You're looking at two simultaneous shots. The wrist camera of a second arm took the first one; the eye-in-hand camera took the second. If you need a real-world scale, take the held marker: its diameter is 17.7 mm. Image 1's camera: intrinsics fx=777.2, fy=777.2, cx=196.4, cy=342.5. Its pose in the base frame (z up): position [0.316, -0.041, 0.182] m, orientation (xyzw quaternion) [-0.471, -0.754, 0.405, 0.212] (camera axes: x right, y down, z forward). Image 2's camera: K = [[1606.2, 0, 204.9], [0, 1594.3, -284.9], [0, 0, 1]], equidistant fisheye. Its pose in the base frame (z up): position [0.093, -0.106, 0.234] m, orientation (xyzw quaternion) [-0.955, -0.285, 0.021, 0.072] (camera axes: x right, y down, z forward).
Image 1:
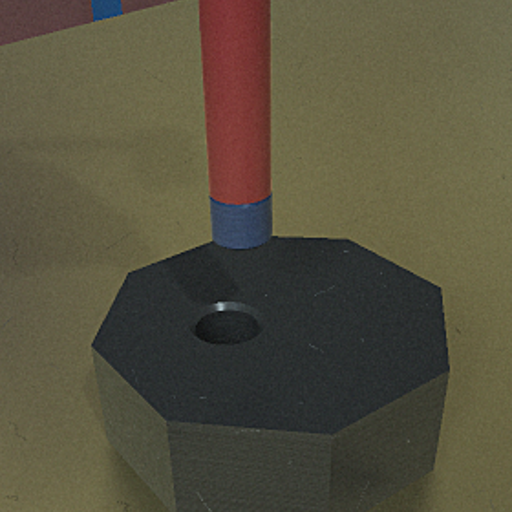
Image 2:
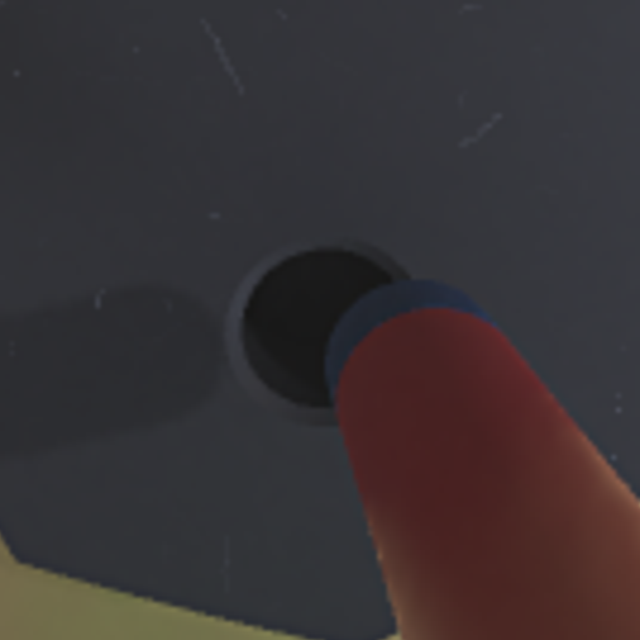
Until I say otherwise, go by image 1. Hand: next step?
Move the held marker 6 mm left and 5 mm farther from the camera. Then push it straight in.
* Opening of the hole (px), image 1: (227, 322)
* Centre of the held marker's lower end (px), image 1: (241, 237)
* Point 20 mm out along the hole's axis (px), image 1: (224, 269)
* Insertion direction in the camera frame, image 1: [0.06, 0.81, 0.58]
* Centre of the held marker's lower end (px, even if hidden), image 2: (411, 360)
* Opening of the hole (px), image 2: (326, 332)
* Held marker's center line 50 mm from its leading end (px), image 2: (499, 527)
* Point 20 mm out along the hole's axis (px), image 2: (340, 374)
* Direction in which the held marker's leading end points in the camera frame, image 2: [0.00, 0.15, 0.99]
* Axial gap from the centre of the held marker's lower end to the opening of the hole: 34 mm
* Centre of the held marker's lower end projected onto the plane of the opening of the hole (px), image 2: (376, 293)
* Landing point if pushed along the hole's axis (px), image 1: (244, 331)
